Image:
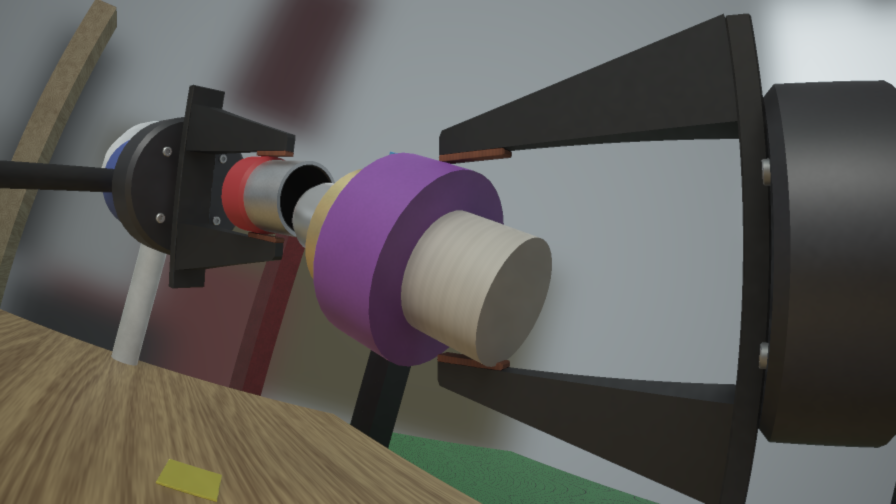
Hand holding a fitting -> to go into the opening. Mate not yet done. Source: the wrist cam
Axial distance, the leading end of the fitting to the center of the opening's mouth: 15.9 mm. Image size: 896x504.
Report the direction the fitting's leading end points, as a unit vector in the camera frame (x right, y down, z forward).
[-0.77, -0.32, 0.55]
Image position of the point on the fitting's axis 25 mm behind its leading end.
(364, 236)
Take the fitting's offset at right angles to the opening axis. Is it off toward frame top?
No
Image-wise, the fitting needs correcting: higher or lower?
Higher
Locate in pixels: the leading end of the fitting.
(316, 214)
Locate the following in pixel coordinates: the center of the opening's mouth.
(308, 199)
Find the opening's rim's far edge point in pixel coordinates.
(333, 203)
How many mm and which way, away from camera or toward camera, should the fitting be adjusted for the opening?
8.2 mm away from the camera.
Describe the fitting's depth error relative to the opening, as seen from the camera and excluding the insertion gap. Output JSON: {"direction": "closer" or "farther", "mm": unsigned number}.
{"direction": "closer", "mm": 8.2}
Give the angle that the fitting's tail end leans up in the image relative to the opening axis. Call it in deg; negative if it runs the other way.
-11
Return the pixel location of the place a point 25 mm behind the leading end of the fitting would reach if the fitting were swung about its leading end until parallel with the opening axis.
(367, 221)
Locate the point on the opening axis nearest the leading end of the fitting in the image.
(335, 202)
